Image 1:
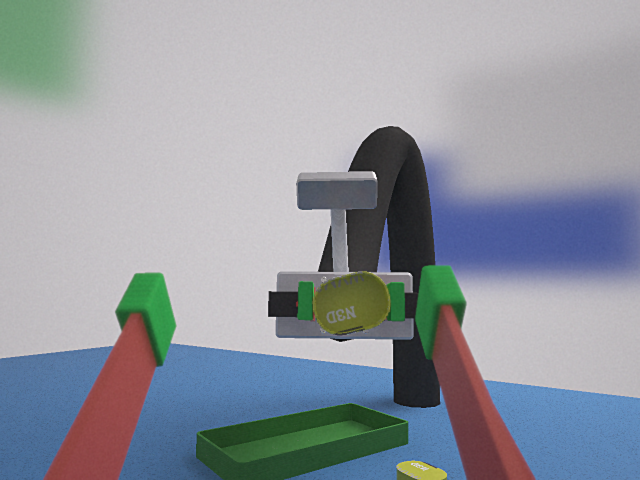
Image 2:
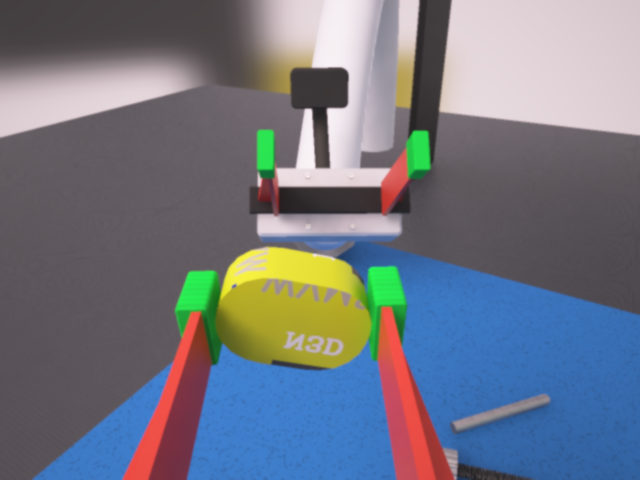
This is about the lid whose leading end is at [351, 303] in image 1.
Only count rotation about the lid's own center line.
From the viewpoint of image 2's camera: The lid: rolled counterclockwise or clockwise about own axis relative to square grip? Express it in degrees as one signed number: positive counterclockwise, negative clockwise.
-14
